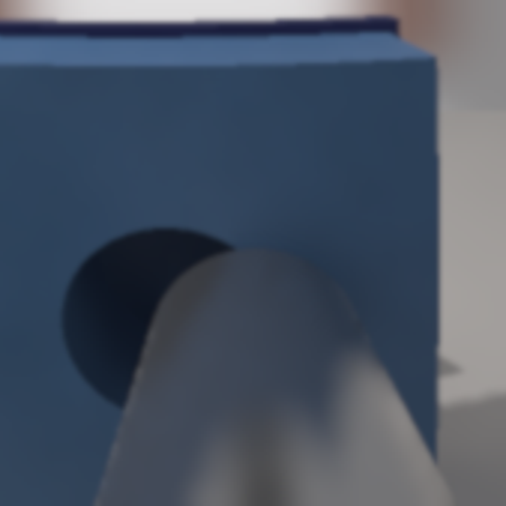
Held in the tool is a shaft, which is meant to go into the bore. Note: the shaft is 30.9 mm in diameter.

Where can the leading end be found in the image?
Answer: (255, 346)
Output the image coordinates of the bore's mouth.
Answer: (171, 329)
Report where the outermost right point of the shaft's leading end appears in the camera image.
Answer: (359, 352)
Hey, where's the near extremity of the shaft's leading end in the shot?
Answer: (265, 249)
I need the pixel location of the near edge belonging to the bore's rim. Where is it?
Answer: (180, 228)
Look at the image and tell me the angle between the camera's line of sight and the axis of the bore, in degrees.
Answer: 23
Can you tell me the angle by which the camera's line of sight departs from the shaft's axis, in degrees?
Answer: 18
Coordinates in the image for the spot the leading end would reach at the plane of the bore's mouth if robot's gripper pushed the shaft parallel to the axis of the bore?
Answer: (255, 336)
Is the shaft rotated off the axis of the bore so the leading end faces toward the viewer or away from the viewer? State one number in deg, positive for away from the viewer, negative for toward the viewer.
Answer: 6
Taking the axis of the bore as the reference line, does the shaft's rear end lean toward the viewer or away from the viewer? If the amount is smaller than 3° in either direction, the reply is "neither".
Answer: Toward
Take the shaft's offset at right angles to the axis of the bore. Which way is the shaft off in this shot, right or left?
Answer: It's off to the right.
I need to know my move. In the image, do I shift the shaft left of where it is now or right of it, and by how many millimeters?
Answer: Left of it, 12.7 mm
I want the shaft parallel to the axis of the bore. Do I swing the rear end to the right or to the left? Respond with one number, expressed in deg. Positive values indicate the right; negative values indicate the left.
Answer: 0
